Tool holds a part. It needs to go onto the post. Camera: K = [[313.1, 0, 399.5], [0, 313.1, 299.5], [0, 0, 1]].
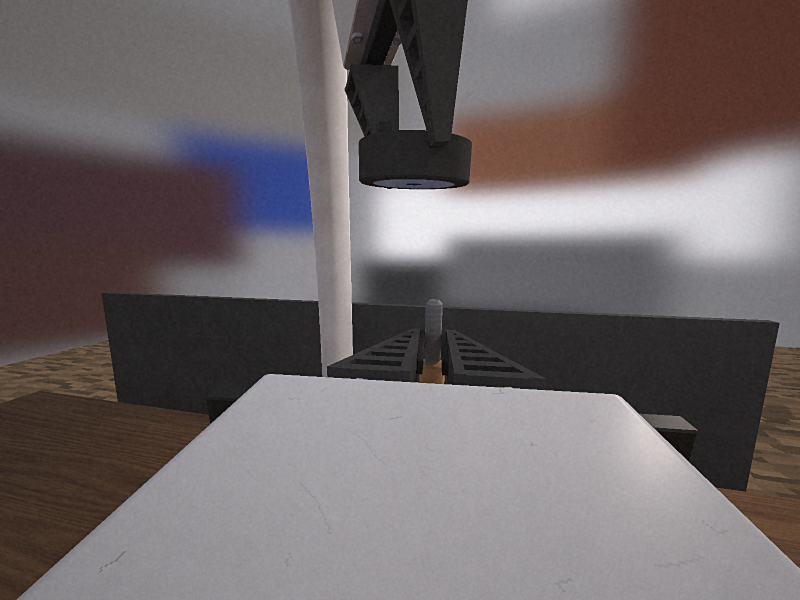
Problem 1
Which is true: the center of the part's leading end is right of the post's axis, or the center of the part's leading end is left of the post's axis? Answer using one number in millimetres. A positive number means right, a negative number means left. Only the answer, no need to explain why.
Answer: -9.7
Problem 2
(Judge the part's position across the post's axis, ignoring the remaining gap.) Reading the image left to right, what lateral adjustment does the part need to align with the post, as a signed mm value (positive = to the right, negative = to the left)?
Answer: +9.7 mm
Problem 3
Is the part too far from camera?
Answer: Yes
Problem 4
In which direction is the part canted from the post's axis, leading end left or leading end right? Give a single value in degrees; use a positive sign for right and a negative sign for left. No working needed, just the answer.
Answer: -1
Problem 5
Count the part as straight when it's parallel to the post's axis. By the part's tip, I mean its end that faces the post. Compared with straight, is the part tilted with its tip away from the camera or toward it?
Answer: It's tilted with its tip away from the camera.
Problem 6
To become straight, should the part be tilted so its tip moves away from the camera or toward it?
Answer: It should be tilted so its tip moves toward the camera.
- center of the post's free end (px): [434, 300]
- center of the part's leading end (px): [413, 184]
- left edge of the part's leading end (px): [360, 183]
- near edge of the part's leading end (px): [411, 177]
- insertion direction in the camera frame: [-0.01, 0.98, 0.21]
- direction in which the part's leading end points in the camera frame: [-0.02, 0.97, 0.25]
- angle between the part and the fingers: 13 degrees
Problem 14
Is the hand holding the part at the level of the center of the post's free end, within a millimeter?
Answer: no
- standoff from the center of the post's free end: 47.2 mm
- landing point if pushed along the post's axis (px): [412, 292]
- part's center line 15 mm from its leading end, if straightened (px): [414, 146]
